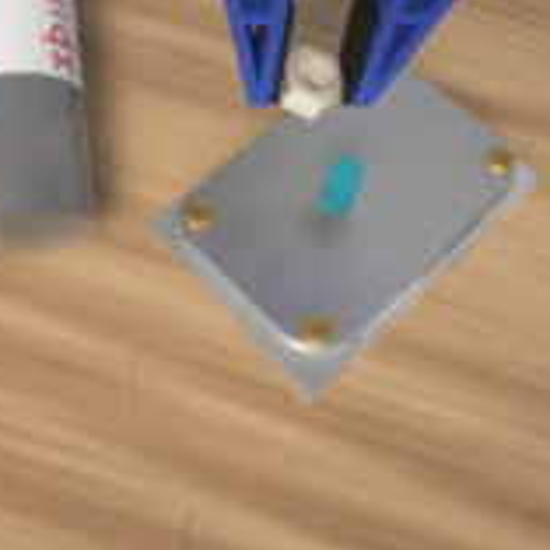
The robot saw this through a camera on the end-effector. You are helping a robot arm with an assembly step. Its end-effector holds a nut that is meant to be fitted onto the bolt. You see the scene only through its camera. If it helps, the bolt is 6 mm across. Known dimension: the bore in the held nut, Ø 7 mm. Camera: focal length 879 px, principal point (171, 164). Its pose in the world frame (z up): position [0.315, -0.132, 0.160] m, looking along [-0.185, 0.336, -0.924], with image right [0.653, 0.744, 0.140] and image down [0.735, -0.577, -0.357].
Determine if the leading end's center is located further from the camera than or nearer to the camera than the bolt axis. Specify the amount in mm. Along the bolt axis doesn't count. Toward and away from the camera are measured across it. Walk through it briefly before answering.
Leading end at (301, 91), bolt at (346, 171)
Gap along the axis ≈ 16.8 mm
Pushed straight on, it lands at (289, 145)
Its miss has a component of 10.0 px further from the camera
Scale that way ≈ 4.79 px/mm
Offset = 10.0 / 4.79 = 2.1 mm
Final answer: further, 2.1 mm
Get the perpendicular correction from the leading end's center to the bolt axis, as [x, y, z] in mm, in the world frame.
[10.2, 3.6, 2.2]
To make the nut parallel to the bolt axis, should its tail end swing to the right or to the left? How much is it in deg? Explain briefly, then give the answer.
Leading end at (301, 91)
10 mm back along its center line: (327, 55)
If it were straight, that would be at (310, 53)
The difference has a component of 16.8 px to the right
At about 6.59 px/mm, that's 16.8 / 6.59 = 2.5 mm
Its tail end leans asin(2.5 / 10) = 14° that way, so its leading end points to the left
Final answer: left, 14 deg
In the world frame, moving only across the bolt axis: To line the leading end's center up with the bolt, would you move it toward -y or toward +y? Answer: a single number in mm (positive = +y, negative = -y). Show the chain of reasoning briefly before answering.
Move to the right ≈ 10.8 mm, along [0.85, 0.50, 0.18]
Move further from the camera ≈ -2.1 mm, along [-0.49, 0.87, -0.10]
y: 10.8 × 0.5 + -2.1 × 0.87 = 3.6 mm
Final answer: 3.6
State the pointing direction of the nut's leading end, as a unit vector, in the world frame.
[0.03, -0.21, -0.98]
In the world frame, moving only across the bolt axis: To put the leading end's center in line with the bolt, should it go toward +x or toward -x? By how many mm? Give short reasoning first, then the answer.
Move to the right ≈ 10.8 mm, along [0.85, 0.50, 0.18]
Move further from the camera ≈ -2.1 mm, along [-0.49, 0.87, -0.10]
x: 10.8 × 0.85 + -2.1 × -0.49 = 10.2 mm
Final answer: +x, 10.2 mm
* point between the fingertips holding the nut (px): (307, 82)
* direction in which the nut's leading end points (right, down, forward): [-0.27, 0.49, 0.83]
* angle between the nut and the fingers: 16 deg
